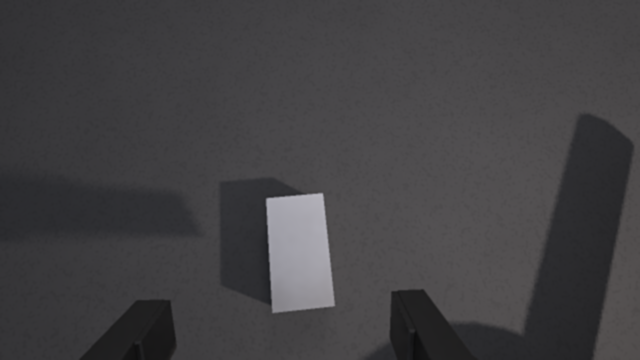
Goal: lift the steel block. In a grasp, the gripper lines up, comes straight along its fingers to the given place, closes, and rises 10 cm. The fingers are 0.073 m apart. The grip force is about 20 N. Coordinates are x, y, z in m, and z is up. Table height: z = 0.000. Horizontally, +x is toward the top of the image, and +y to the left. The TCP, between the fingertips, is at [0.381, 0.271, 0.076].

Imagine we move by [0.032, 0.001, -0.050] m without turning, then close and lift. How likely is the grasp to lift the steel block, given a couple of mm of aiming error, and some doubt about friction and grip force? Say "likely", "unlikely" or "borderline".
borderline
